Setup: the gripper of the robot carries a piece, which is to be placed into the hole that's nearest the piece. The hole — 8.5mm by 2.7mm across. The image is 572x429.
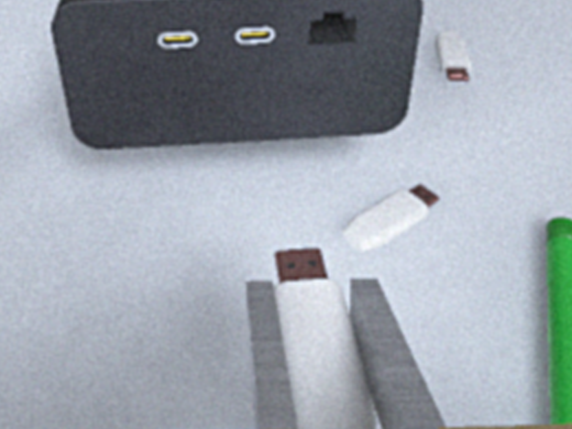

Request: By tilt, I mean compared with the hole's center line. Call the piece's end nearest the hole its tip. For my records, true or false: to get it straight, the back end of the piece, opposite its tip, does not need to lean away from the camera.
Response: True
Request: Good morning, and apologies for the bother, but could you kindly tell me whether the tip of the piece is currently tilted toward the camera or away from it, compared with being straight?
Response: Toward
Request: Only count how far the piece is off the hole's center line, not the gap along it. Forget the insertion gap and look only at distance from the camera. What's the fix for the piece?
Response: Move it toward the camera.
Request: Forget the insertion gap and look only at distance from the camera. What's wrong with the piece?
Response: Too far from the camera.
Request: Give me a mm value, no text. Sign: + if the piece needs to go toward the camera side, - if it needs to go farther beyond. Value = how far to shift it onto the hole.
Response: 1
